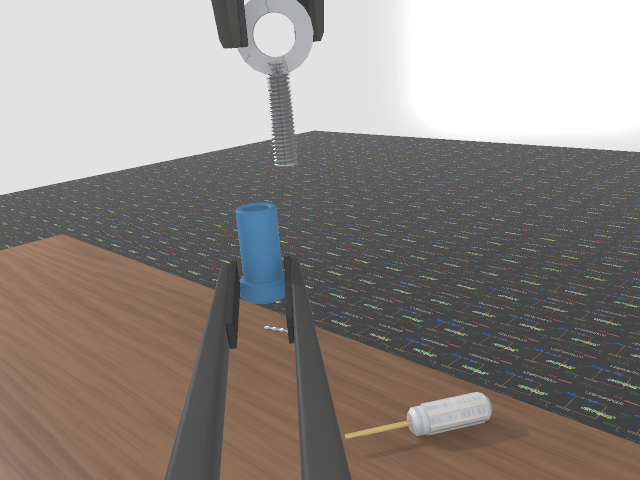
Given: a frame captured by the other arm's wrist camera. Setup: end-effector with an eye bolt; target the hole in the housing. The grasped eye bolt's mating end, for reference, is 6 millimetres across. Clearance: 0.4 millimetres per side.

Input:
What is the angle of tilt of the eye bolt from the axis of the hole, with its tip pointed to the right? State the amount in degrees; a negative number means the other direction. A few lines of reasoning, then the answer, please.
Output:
Tip at (286, 164)
30 mm back along its center line: (274, 38)
If it were straight, that would be at (274, 38)
The difference has a component of 0.1 px to the left
At about 4.25 px/mm, that's 0.1 / 4.25 = 0.0 mm
Its rear end leans asin(0.0 / 30) = 0° that way
Answer: 0

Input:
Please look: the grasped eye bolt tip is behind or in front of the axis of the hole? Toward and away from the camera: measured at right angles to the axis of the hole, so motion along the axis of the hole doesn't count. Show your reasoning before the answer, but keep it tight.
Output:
Tip at (286, 164), hole at (255, 207)
Gap along the axis ≈ 9.7 mm
Pushed straight in, it lands at (289, 202)
Its miss has a component of 2.1 px away from the viewer
Scale that way ≈ 0.96 px/mm
Offset = 2.1 / 0.96 = 2.2 mm
Answer: Behind

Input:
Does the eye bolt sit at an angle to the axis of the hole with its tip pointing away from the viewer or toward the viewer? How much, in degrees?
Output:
0 degrees

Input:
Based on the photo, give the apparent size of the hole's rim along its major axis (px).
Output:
28 px

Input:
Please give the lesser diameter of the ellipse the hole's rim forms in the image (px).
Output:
7 px

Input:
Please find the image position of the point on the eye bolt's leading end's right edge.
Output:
(297, 163)

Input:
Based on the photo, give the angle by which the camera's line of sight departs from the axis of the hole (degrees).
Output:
76 degrees

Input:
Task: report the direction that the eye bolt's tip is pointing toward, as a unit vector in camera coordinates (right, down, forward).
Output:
[0.07, 0.95, 0.30]
